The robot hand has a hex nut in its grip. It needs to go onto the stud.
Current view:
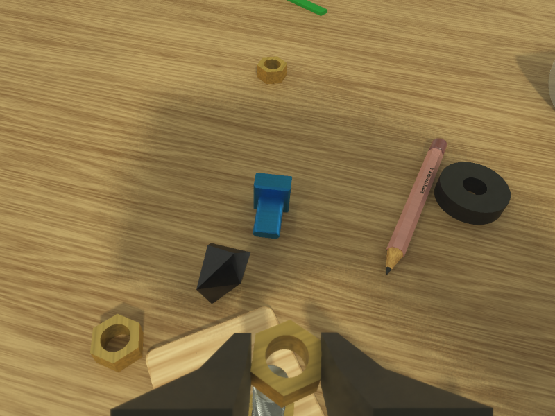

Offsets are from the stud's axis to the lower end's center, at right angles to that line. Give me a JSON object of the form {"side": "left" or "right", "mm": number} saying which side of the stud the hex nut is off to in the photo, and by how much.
{"side": "right", "mm": 3.6}
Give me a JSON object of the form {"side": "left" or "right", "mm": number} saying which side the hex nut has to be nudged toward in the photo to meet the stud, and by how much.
{"side": "left", "mm": 3.6}
